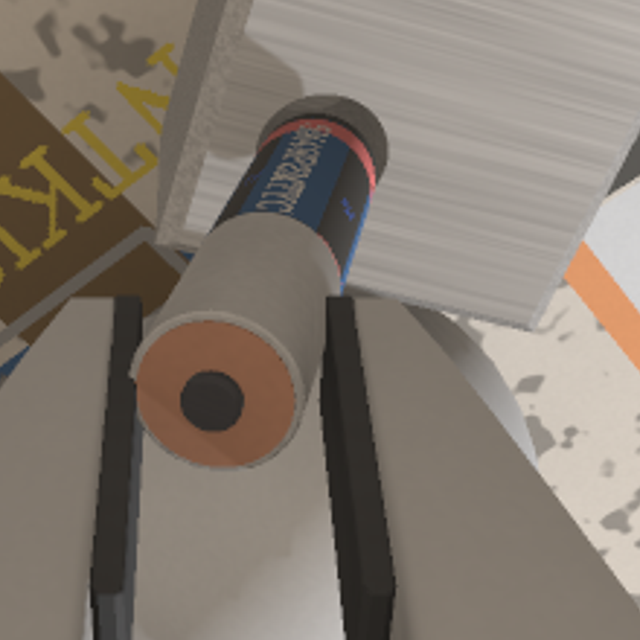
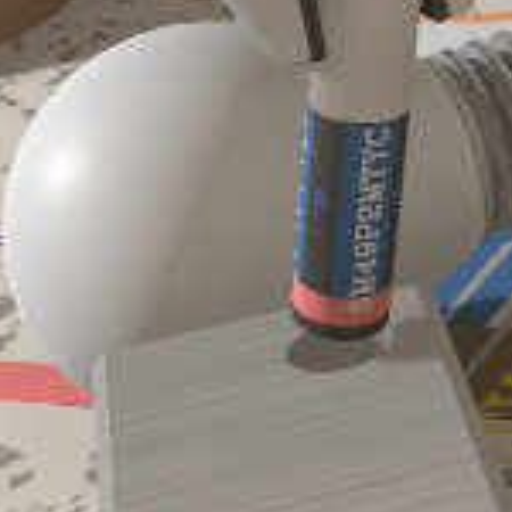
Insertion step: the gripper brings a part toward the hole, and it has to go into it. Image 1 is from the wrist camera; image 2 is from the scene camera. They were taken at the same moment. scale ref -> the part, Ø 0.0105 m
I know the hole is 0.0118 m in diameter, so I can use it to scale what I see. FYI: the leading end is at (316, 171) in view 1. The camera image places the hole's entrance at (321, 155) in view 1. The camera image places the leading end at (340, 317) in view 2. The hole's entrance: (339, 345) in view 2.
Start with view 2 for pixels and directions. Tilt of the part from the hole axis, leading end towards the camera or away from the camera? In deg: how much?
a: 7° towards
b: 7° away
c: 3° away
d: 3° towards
b
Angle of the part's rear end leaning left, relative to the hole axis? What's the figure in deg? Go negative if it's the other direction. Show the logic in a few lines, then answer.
Leading end at (340, 317)
30 mm back along its center line: (362, 67)
If it were straight, that would be at (282, 59)
The difference has a component of 75.5 px right
At about 9.86 px/mm, that's 75.5 / 9.86 = 7.7 mm
Its rear end leans asin(7.7 / 30) = 15° that way, so its leading end points left
So: -15
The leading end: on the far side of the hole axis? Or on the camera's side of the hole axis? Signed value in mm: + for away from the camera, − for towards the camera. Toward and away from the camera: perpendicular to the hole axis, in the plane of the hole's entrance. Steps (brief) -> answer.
View 2: leading end at (340, 317), hole at (339, 345)
View 1: leading end at (316, 171), hole at (321, 155)
Let g be the gap along the axis, d the offset away from view 2's camera, and s the offset to the right in view 2
s ≈ 0.7 mm
In view 2 it looks 2.9 mm out along the axis: 0.9 g + 0.44 d = 2.9
In view 1 it looks 1.3 mm out along the axis: 0.48 g + 0.78 d - 0.4 s = 1.3
Solving: g = 3.2 mm, d = 0.1 mm
So: 0.1
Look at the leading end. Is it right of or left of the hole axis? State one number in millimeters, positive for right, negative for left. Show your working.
Leading end at (340, 317), hole at (339, 345)
Gap along the axis ≈ 3.2 mm
Pushed straight in, it lands at (345, 343)
Its miss has a component of 6.2 px right
Scale that way ≈ 9.34 px/mm
Offset = 6.2 / 9.34 = 0.7 mm
So: 0.7
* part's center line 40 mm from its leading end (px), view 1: (227, 367)
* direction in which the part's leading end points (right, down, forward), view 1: [0.21, -0.45, 0.87]
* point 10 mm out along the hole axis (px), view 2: (321, 262)
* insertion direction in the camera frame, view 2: [0.14, 0.91, 0.38]
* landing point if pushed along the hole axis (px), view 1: (314, 154)
